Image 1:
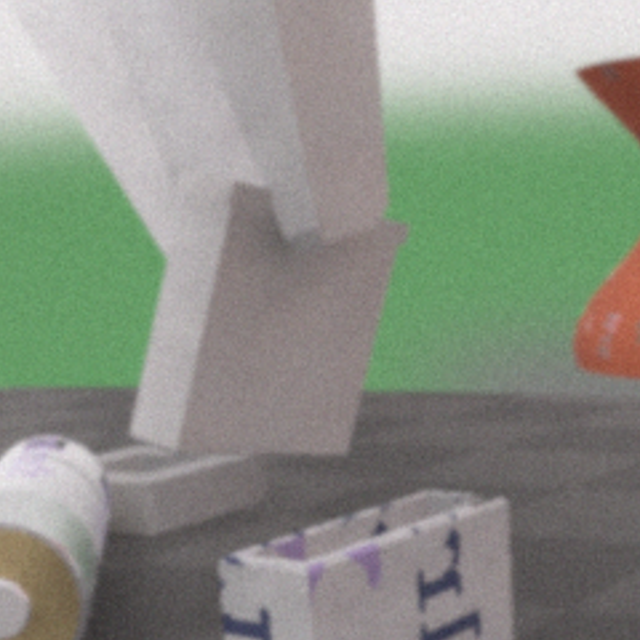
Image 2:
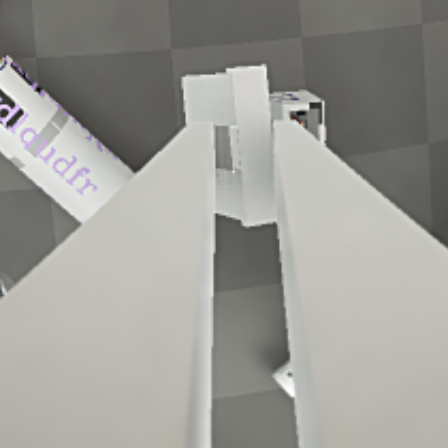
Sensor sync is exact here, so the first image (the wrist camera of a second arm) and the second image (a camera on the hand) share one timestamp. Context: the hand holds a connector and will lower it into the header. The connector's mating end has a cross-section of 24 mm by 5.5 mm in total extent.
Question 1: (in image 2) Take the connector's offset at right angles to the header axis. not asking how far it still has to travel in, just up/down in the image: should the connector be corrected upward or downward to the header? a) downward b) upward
a

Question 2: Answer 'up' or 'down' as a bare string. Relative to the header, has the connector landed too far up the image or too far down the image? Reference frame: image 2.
up

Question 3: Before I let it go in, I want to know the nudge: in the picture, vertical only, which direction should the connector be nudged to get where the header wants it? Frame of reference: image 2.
Down

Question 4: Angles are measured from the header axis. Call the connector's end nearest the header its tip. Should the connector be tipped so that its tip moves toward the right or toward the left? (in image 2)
Its tip should move toward the right.

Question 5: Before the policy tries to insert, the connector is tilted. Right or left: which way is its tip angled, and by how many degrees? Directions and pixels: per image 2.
Left, 13 degrees

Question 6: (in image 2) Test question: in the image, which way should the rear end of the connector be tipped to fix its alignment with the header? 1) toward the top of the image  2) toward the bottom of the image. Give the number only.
2

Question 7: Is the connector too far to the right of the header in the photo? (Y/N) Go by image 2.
N

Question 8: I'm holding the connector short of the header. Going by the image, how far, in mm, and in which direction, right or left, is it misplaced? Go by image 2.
20.7 mm, left

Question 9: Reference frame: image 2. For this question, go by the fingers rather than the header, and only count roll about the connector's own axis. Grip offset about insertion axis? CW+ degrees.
-4°
